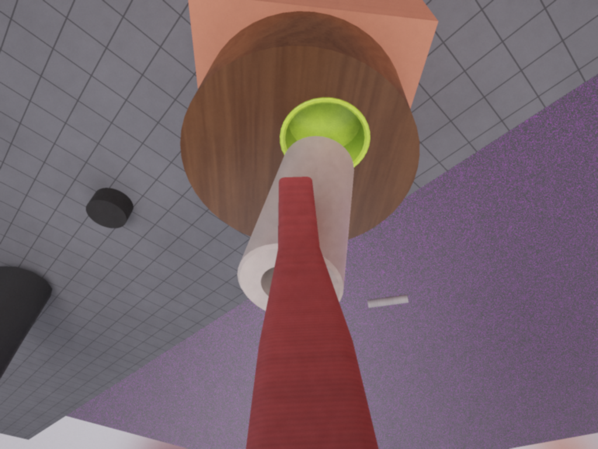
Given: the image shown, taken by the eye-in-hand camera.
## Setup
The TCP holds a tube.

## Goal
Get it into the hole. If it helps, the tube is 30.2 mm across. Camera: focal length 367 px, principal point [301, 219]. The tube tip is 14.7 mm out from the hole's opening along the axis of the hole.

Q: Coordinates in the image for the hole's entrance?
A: [324, 141]
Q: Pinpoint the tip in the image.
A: [317, 169]
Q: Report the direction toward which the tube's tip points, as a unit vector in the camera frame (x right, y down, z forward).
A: [0.16, -0.60, 0.78]
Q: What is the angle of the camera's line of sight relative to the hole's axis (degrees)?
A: 32 degrees
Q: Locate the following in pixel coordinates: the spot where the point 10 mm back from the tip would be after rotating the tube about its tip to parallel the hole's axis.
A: [317, 184]
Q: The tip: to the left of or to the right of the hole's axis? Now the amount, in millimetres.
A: left, 3 mm
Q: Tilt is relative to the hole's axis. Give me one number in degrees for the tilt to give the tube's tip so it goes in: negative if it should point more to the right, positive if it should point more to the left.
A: +6°
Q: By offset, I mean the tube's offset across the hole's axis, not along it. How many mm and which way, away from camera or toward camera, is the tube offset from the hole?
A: 4 mm away from the camera.
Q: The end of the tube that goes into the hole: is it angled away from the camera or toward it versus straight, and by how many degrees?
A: Away from the camera, 6°
